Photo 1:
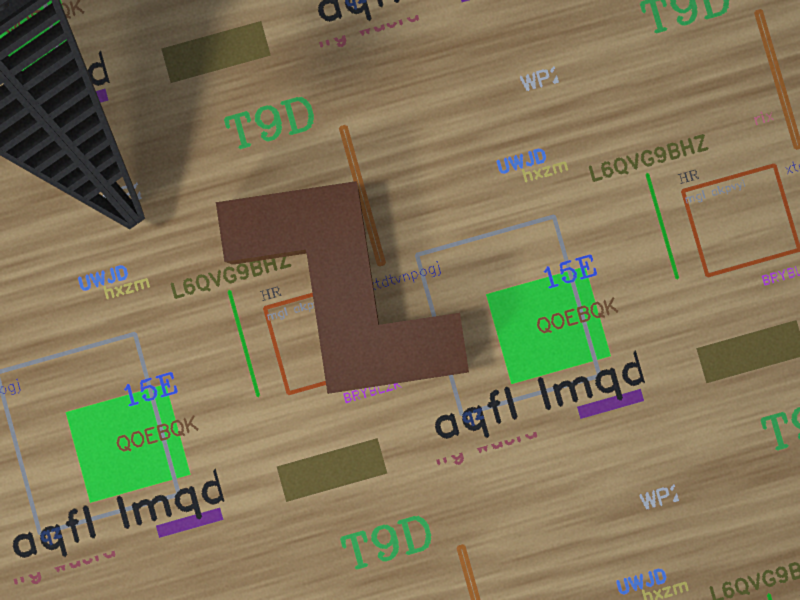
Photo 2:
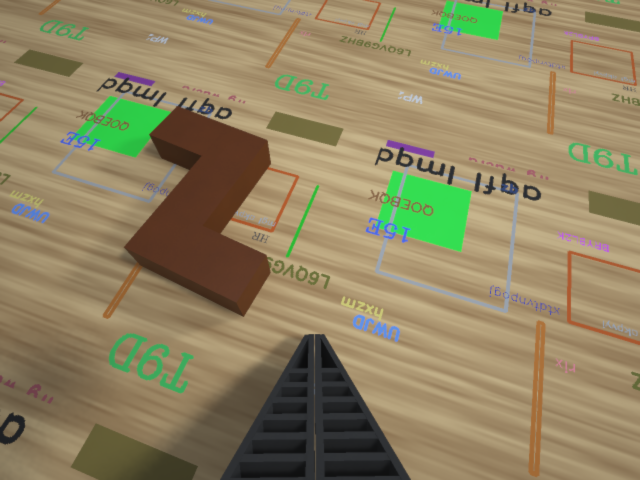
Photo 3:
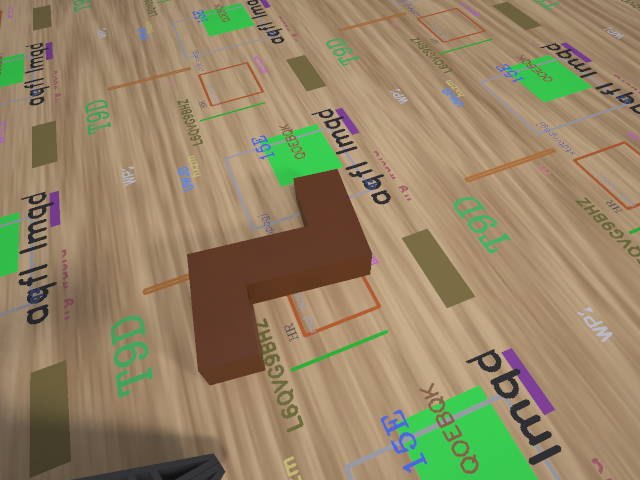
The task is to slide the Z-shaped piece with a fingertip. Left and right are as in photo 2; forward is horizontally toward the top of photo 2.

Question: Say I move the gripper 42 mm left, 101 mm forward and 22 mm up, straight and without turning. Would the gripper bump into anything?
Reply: Yes

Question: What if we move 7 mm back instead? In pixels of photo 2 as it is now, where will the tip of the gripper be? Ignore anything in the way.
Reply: (314, 364)

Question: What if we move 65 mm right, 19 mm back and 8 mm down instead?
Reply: (461, 395)

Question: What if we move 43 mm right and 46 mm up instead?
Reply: (439, 316)
